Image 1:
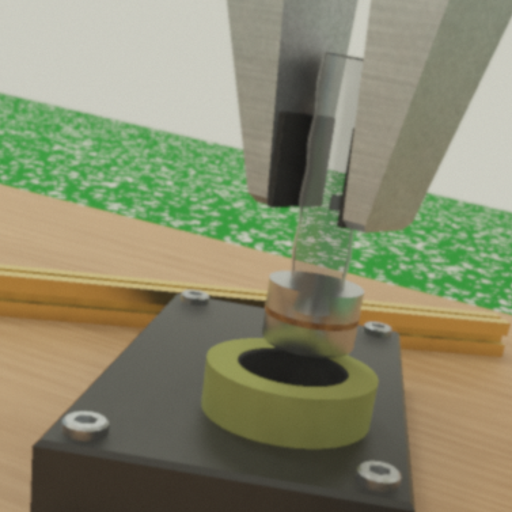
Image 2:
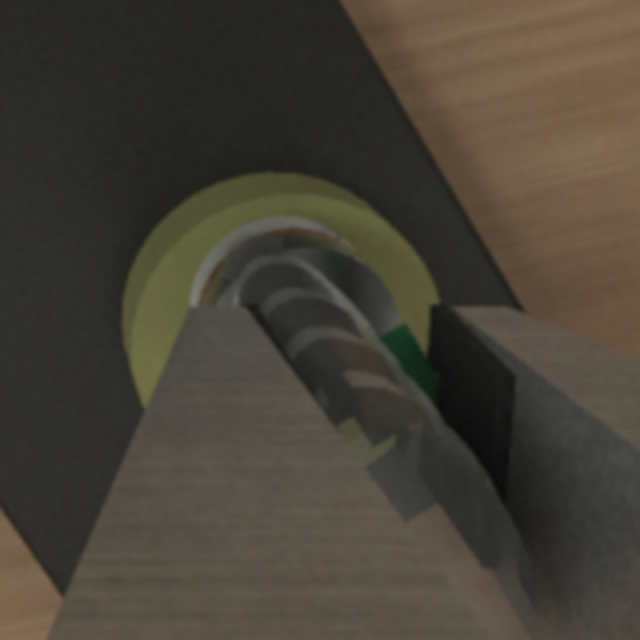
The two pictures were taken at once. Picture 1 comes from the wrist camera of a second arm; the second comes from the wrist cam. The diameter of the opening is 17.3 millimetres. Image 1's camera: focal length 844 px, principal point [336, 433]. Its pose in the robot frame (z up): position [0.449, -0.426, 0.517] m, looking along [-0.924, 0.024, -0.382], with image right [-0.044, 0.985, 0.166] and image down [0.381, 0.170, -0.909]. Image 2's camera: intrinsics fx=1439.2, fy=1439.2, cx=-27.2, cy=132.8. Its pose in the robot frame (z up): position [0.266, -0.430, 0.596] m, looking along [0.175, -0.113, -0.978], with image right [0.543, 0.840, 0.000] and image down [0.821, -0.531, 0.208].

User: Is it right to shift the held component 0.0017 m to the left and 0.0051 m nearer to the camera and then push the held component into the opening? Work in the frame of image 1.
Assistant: Yes. It's already straight, so go ahead.
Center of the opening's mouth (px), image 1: [293, 366]
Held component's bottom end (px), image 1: [307, 342]
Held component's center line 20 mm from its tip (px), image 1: [327, 221]
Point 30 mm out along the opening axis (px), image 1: [323, 176]
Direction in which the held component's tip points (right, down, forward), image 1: [-0.17, 0.91, 0.38]
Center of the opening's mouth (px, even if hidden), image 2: [287, 345]
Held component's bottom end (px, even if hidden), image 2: [278, 300]
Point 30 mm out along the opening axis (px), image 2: [379, 498]
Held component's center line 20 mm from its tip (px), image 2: [335, 388]
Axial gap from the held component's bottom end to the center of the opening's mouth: 0.0028 m
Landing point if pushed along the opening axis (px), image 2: [271, 290]
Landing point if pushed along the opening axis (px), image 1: [305, 358]

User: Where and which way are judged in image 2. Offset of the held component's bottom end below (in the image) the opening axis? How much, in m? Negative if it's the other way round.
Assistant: -0.0052

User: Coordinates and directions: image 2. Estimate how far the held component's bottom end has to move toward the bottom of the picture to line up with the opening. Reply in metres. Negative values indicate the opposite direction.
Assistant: 0.0052
